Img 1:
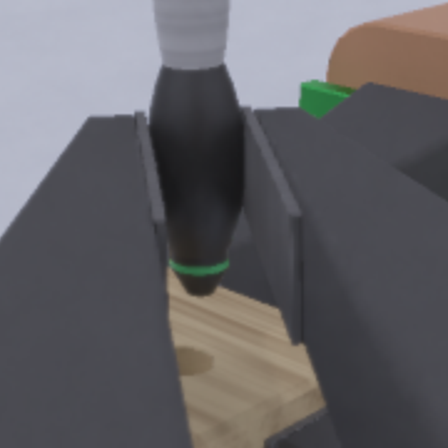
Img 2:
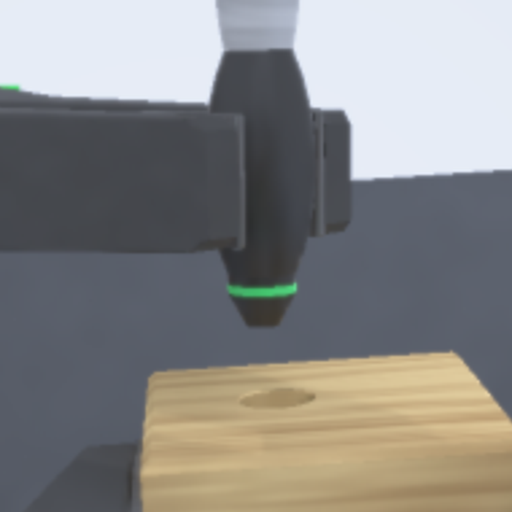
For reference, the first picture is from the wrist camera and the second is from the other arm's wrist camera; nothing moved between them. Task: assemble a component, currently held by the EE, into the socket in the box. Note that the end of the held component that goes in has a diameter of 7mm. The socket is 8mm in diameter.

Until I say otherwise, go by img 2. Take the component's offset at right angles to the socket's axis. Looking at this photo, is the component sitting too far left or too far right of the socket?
It's sitting too far left.
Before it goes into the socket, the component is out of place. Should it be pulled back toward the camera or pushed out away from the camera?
Pushed out
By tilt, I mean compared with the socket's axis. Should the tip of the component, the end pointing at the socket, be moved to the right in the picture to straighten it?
Yes
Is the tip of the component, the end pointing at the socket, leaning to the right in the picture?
No
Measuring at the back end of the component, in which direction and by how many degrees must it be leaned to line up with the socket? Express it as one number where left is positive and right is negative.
+2.3°
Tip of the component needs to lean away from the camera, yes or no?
Yes
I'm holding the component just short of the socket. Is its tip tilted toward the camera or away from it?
Toward the camera.
